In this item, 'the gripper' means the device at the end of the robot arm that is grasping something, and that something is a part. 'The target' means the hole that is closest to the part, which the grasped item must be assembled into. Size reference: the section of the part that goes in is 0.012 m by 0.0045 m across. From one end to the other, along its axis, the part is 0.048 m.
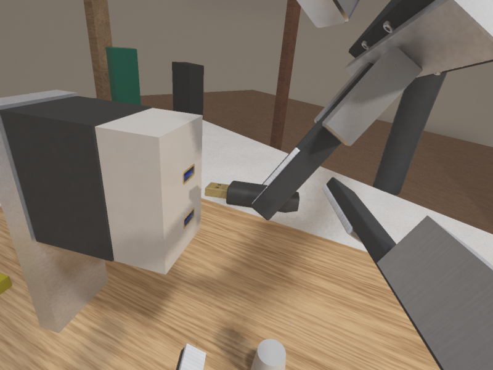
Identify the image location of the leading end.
(207, 188)
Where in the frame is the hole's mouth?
(189, 173)
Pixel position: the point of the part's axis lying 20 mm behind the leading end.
(244, 193)
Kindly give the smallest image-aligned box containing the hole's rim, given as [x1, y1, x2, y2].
[183, 165, 193, 182]
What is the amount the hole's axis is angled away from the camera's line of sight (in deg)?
67
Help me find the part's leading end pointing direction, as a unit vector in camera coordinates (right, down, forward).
[-0.99, -0.14, 0.10]
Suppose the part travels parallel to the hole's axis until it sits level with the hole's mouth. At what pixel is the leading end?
(188, 184)
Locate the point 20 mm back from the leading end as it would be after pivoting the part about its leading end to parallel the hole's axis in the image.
(243, 195)
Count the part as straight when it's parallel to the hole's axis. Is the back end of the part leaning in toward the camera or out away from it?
away
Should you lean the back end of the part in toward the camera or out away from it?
toward
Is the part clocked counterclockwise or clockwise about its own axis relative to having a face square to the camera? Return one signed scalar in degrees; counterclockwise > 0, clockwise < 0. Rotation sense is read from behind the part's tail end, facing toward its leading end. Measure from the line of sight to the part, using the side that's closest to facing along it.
17
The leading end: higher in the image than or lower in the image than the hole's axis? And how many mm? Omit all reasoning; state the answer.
5.8 mm lower
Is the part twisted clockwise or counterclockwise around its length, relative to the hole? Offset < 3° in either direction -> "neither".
clockwise
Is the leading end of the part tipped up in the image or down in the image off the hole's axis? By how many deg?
3° down
